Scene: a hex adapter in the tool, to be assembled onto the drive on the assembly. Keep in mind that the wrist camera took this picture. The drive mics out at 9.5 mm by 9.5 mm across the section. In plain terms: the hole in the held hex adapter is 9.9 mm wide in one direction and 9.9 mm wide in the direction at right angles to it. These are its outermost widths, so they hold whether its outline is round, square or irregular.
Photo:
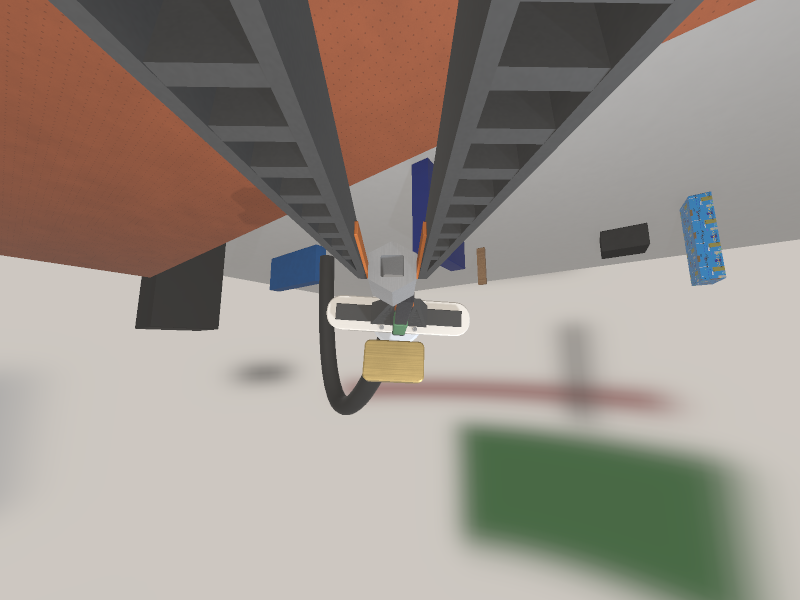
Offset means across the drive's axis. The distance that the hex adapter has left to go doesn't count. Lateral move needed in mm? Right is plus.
7.6 mm
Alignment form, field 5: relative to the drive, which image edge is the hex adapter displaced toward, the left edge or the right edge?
Left edge
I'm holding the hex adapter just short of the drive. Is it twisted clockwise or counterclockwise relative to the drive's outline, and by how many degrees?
Counterclockwise, 3 degrees.
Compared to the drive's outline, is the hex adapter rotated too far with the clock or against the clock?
against
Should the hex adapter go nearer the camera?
No
